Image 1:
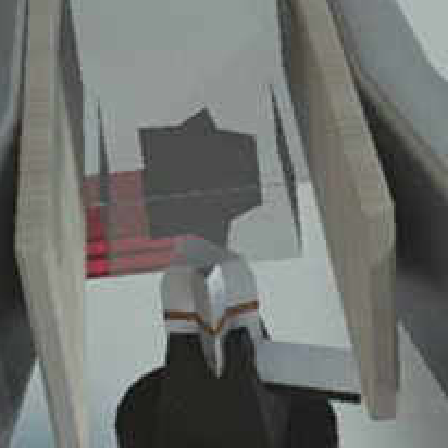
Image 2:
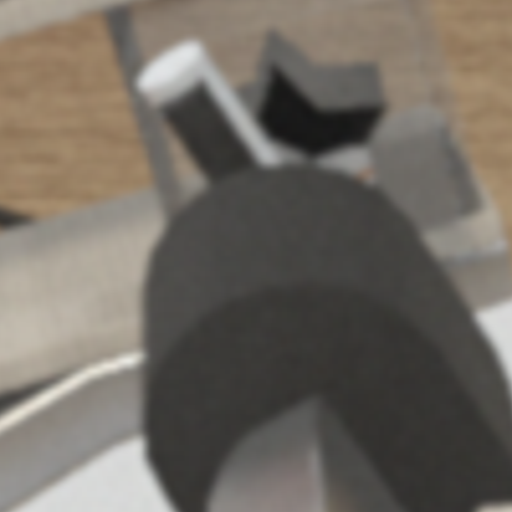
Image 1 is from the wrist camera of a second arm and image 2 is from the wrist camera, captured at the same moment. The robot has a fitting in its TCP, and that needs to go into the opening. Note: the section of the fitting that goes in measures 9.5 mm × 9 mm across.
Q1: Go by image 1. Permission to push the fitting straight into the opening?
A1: Not yet. Twist the fitting 18° clockwise, as seen from its tail end. Then push it straight in.
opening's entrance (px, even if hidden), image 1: (199, 209)
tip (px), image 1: (203, 253)
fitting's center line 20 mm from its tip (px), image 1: (223, 413)
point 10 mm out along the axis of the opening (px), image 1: (209, 294)
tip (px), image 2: (310, 195)
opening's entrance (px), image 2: (299, 159)
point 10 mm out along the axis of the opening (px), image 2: (306, 227)
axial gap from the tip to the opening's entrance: 5 mm
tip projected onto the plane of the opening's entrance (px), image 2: (306, 159)
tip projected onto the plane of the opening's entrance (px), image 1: (198, 207)
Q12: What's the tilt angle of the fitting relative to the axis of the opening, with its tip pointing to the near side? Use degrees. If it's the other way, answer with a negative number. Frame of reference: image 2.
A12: 0
